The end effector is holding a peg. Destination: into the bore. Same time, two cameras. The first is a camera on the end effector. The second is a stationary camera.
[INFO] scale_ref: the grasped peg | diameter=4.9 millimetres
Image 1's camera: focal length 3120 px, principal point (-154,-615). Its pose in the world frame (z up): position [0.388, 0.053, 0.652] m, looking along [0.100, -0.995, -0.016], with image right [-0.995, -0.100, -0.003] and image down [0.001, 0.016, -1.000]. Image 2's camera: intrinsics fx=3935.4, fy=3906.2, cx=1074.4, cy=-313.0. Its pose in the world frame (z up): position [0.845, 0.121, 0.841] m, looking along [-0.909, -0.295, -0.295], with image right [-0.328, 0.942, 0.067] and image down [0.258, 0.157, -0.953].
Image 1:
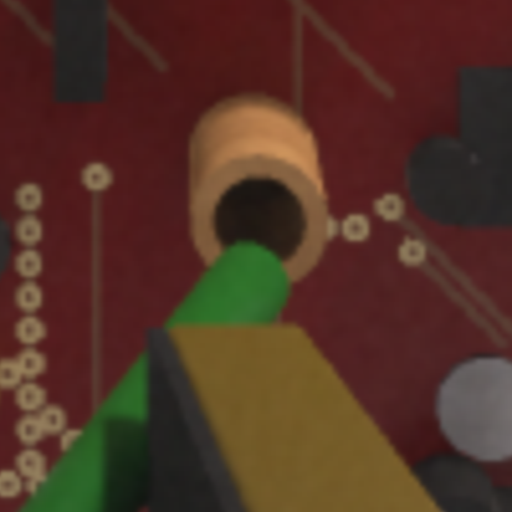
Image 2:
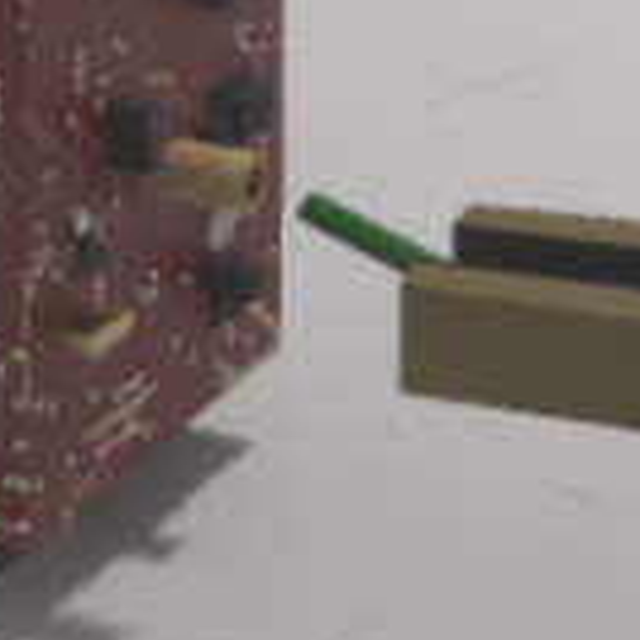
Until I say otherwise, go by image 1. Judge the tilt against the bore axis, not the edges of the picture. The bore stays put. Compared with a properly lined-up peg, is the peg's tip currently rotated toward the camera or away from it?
The tip is rotated 2.8° toward the camera.

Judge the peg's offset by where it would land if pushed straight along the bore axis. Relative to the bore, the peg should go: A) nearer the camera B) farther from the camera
A

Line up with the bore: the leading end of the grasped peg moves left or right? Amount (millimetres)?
right, 1.0 mm

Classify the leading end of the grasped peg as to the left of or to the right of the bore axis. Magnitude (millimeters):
left, 1.0 mm

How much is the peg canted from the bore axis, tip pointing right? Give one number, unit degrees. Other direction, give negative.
17.2

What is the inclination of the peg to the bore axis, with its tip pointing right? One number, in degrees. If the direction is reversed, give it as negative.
17.2
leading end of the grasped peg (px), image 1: (250,282)
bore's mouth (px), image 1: (259,222)
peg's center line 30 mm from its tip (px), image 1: (100,484)
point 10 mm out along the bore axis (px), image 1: (264,268)
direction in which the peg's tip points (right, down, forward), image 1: [0.38, -0.09, 0.92]
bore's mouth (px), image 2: (254,185)
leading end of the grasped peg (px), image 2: (309,206)
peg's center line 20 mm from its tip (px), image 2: (407,258)
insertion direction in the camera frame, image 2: [-0.94, -0.16, 0.30]
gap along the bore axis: 9.6 mm
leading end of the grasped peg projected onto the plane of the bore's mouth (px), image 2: (250,194)
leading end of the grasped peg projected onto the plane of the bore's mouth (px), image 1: (246,237)

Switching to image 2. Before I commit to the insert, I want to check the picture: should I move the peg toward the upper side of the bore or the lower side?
Move it toward the upper side in the picture.
